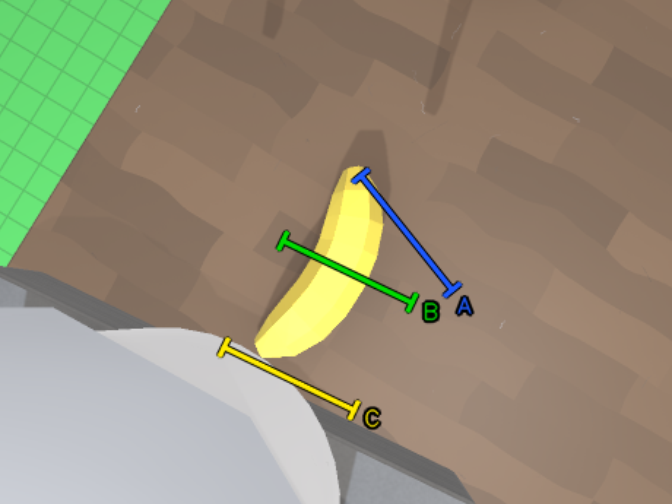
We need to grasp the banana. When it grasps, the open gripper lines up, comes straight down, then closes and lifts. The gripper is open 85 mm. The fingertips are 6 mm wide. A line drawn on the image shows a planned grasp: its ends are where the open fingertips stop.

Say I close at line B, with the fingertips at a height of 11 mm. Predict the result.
It's held firmly, and lifts cleanly.
